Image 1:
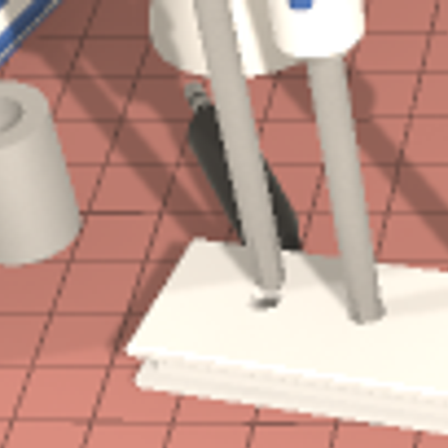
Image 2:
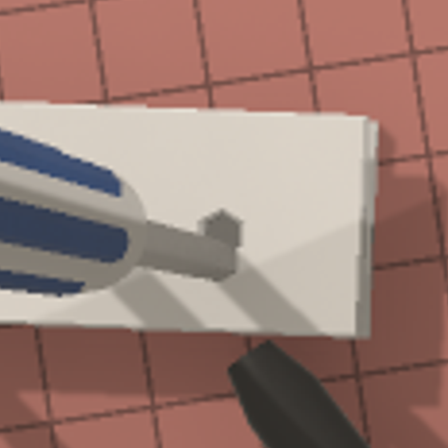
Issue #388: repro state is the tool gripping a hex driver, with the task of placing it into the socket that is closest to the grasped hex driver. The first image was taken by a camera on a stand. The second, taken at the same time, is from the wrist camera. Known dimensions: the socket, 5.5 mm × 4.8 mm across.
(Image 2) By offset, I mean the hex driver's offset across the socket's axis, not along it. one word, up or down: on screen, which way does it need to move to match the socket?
up
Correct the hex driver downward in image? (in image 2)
No
